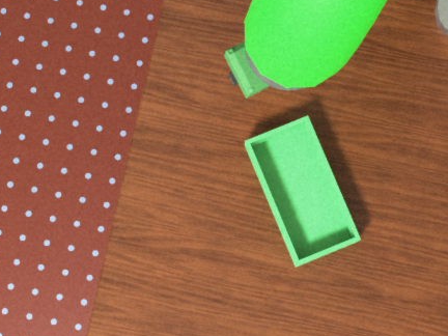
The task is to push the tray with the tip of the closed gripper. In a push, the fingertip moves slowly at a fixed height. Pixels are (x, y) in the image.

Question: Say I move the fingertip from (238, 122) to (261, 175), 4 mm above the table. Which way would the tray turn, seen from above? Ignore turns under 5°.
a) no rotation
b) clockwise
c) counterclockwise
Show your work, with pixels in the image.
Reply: In the image, it goes mostly down.
The center of mass is at (301, 192).
The push's line passes left of the center of mass.
Pushing down, left of the center of mass, turns it counterclockwise.
Answer: c
